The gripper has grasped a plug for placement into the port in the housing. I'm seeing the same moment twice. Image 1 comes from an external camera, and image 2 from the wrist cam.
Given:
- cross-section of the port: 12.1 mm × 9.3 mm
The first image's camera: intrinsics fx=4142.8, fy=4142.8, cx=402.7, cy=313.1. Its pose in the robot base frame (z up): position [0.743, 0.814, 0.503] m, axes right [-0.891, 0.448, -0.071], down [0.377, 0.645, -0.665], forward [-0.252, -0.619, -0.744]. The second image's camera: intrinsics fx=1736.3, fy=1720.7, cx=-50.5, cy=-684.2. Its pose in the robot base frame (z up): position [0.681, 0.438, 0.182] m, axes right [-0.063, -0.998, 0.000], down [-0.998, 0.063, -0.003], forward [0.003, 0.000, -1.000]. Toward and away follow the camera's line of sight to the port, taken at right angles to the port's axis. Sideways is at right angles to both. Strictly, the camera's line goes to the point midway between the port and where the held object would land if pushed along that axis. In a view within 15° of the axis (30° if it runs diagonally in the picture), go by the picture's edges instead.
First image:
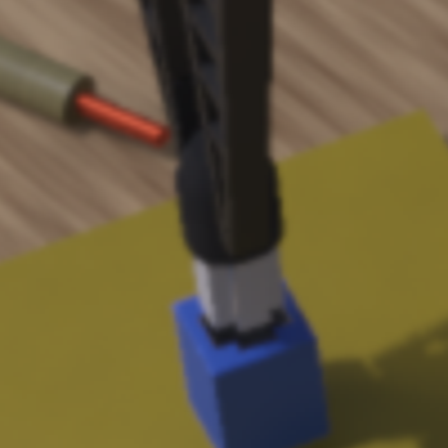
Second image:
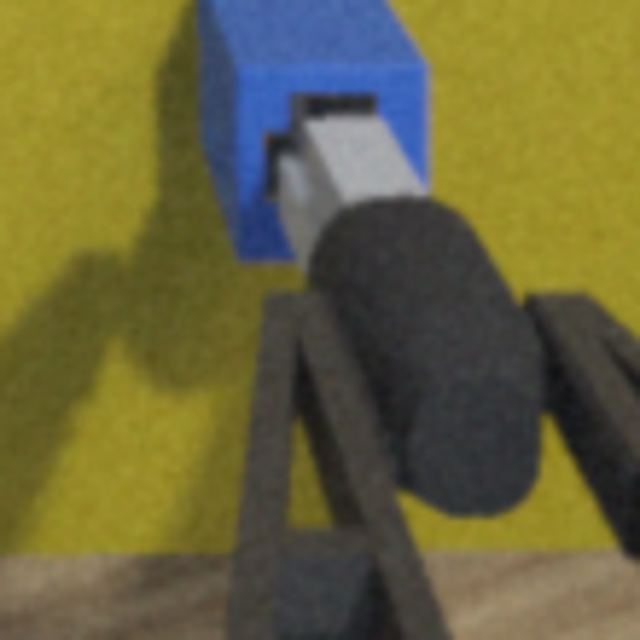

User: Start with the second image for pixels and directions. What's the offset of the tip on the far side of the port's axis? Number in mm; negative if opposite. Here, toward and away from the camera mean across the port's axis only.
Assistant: +0.1
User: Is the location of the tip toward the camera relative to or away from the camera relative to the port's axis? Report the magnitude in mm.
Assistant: away, 0.1 mm
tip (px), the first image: [242, 304]
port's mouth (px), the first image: [244, 319]
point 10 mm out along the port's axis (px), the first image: [237, 275]
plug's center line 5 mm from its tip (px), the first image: [239, 281]
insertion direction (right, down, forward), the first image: [0.07, 0.66, 0.74]
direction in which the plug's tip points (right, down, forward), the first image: [0.06, 0.70, 0.71]
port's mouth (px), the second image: [333, 164]
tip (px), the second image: [342, 184]
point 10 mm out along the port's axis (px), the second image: [360, 223]
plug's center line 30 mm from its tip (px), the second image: [458, 412]
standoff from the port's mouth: 3.3 mm
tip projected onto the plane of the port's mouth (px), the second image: [333, 165]
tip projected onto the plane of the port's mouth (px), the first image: [244, 318]
